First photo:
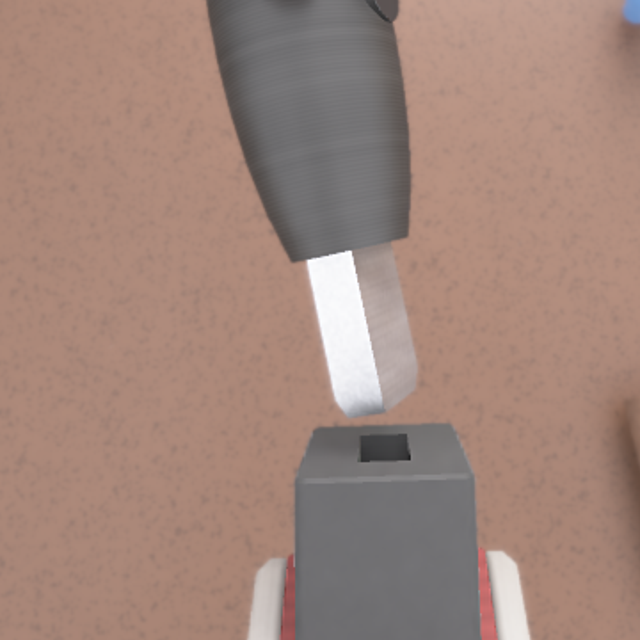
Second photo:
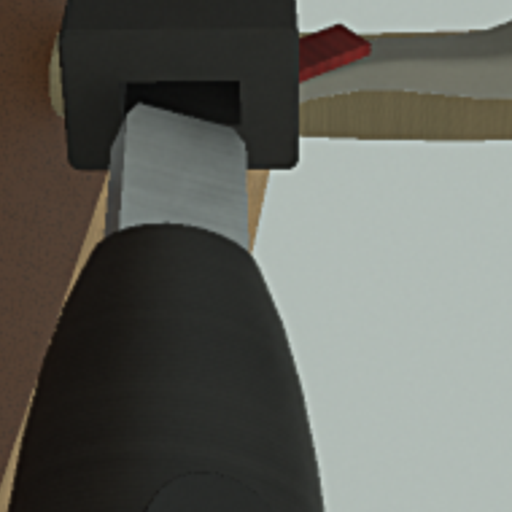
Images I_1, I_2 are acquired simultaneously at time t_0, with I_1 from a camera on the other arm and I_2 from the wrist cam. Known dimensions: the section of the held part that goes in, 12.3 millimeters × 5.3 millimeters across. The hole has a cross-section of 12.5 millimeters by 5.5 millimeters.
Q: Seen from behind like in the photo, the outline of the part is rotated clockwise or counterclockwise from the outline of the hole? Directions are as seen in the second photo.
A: clockwise
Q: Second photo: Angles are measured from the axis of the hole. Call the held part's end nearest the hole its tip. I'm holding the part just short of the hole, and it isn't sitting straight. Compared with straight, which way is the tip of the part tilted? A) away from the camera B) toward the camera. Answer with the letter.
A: B
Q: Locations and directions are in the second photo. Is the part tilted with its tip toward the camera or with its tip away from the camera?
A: It's tilted 11° with its tip toward the camera.
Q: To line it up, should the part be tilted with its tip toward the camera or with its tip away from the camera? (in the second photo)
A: Tilt it 11° with its tip away from the camera.
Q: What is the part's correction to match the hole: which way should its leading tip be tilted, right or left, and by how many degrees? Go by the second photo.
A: Right, 2 degrees
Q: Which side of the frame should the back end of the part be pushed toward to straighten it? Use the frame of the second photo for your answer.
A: Left
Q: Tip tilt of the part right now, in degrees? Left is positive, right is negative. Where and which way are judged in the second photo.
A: +2°
